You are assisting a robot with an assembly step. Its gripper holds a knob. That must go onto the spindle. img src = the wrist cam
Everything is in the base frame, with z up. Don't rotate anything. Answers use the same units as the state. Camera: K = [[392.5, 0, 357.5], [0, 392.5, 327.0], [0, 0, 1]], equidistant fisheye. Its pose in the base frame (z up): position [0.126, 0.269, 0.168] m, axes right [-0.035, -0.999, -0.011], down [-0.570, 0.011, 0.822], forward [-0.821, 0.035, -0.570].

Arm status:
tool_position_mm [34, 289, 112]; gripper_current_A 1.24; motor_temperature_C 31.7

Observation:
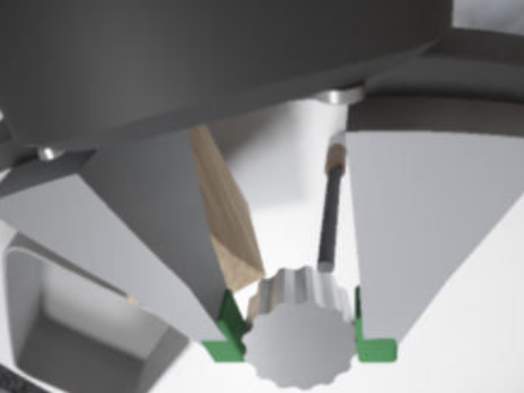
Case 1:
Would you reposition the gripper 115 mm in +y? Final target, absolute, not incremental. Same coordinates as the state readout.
[34, 404, 112]
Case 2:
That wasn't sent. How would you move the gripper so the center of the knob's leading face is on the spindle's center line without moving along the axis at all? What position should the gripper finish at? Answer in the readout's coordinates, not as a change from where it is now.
[35, 282, 112]
